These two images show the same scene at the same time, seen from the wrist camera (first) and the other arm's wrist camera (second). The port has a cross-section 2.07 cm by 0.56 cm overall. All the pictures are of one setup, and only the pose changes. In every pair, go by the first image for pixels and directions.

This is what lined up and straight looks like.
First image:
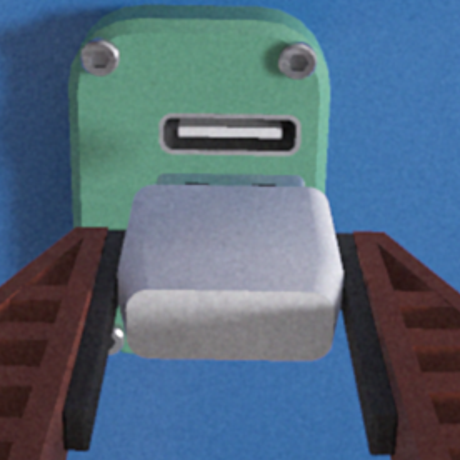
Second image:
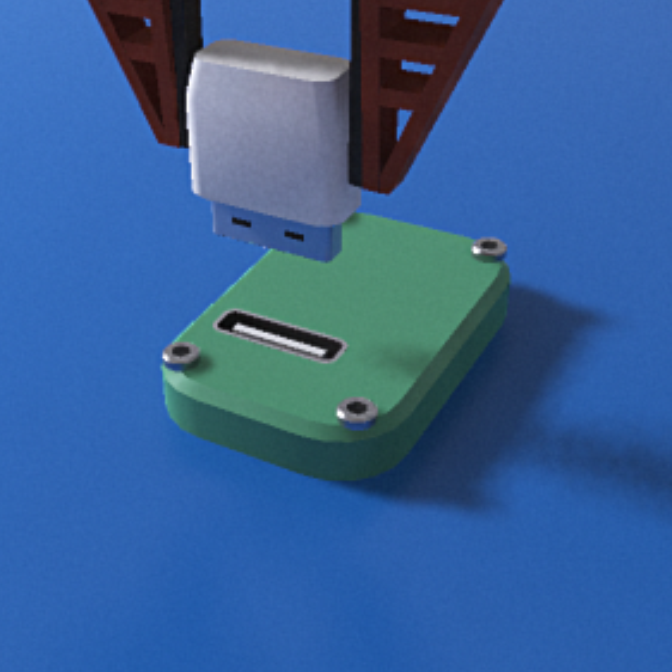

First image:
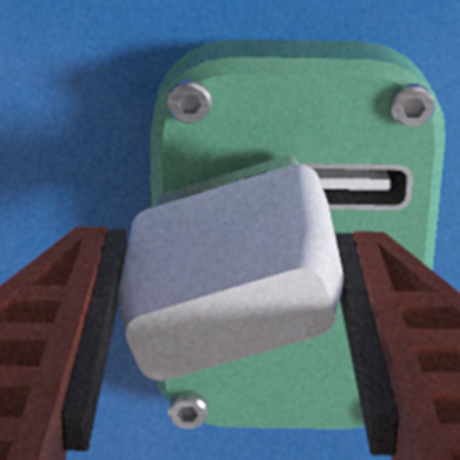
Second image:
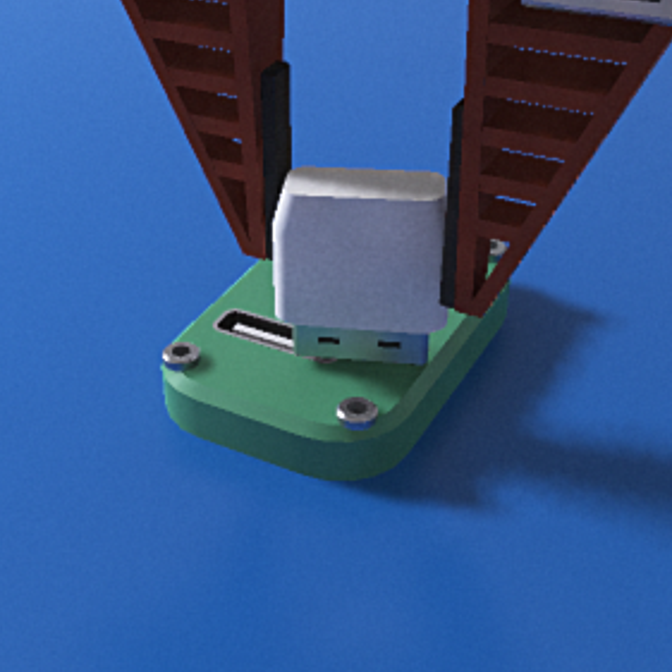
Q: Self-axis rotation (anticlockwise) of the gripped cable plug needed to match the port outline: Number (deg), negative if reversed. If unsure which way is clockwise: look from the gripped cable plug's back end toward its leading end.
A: -20
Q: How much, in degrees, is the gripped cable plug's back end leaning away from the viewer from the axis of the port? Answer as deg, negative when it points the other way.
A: 0
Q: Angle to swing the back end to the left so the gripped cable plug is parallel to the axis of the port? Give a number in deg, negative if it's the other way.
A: 0
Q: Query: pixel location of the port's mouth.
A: (332, 186)

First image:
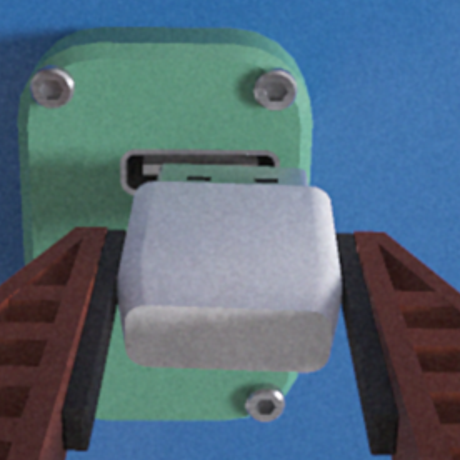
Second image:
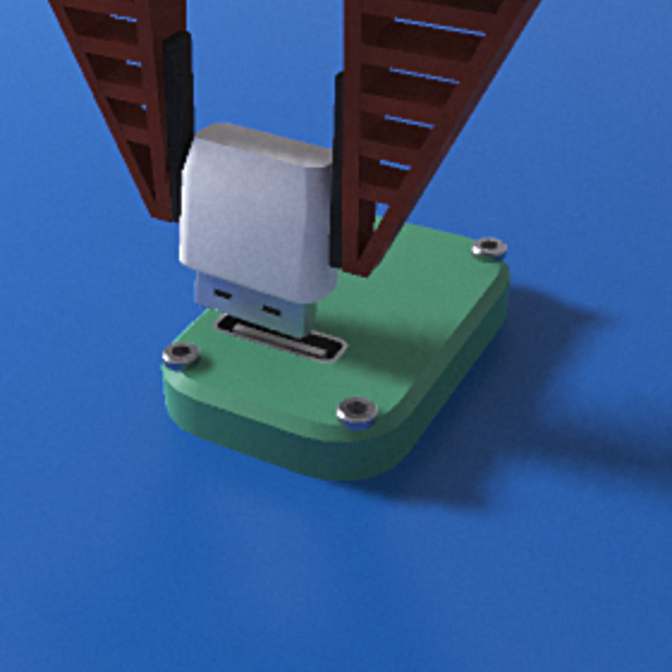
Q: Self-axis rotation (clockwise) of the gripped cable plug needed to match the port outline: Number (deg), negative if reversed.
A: 0
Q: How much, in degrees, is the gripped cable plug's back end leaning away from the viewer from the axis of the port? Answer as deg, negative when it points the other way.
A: +8
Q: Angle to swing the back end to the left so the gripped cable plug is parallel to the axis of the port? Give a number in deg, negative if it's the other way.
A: -2
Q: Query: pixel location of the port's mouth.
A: (200, 172)

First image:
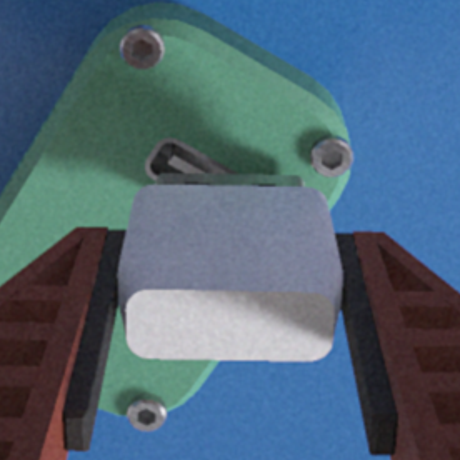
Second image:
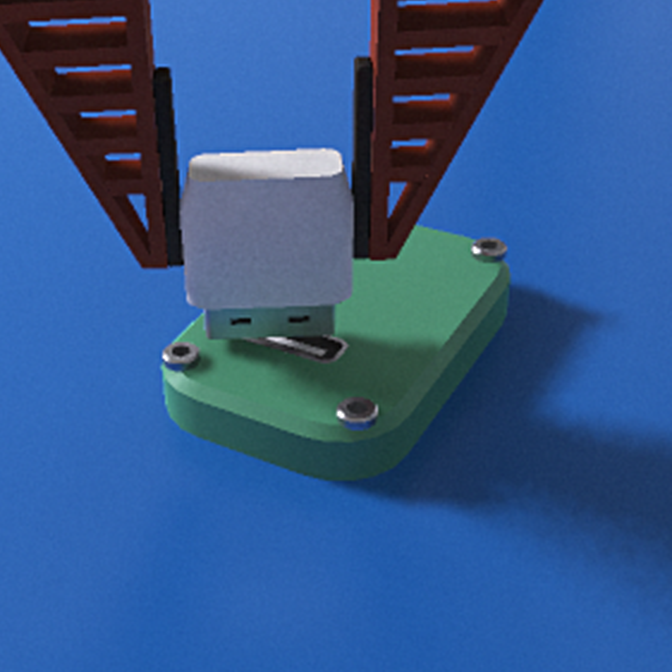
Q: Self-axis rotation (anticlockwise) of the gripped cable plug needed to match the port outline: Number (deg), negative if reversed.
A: -31
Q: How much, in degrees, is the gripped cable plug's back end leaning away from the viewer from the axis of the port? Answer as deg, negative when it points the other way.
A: 0
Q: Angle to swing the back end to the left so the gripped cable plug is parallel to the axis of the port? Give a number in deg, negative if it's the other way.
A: 0
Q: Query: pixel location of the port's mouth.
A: (220, 189)

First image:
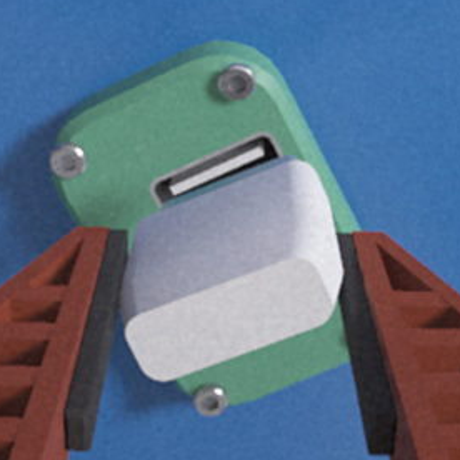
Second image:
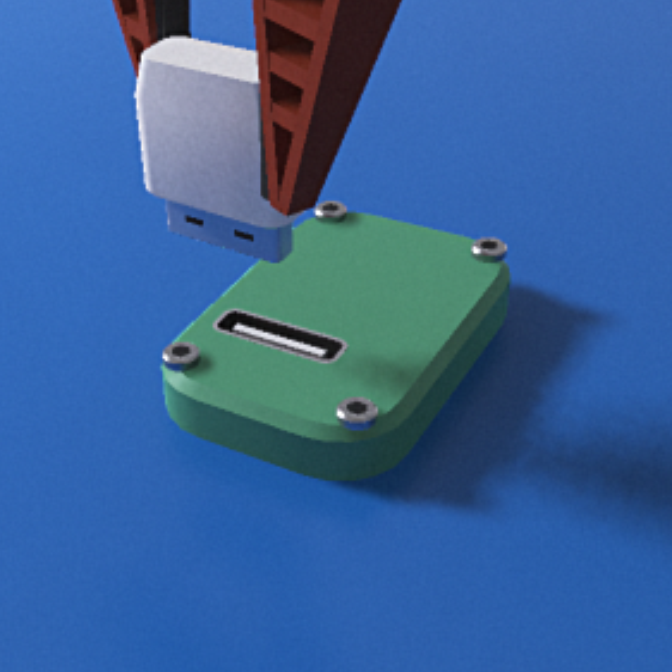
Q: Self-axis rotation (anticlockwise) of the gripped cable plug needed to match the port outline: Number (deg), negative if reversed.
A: +3
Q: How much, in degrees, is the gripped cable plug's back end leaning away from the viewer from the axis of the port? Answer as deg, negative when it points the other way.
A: -1
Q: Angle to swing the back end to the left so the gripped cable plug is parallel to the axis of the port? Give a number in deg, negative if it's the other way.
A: -1
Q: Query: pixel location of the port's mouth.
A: (216, 173)

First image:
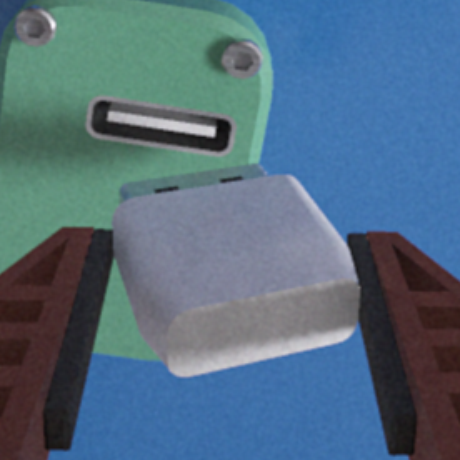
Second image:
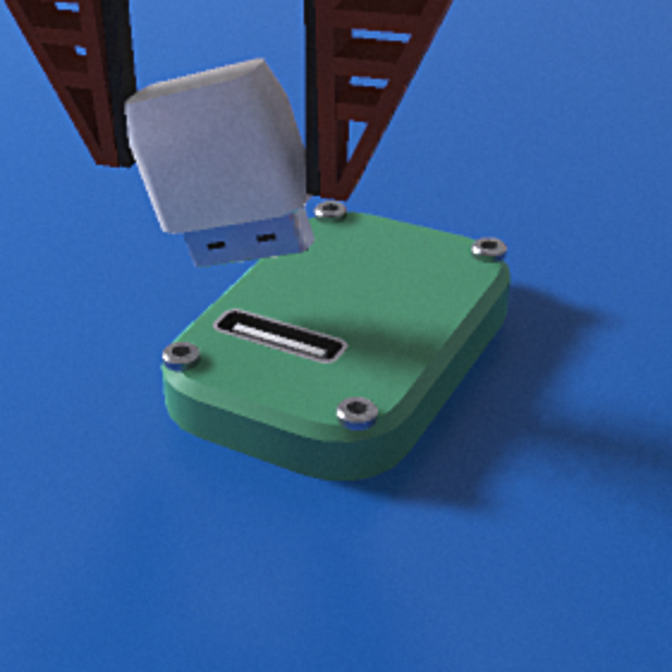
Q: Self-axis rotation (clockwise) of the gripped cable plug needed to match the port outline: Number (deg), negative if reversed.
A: +8
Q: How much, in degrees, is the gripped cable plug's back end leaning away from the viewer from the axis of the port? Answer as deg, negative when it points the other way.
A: 0
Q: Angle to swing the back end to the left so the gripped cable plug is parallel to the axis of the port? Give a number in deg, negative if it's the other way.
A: +19
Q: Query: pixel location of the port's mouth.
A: (161, 126)
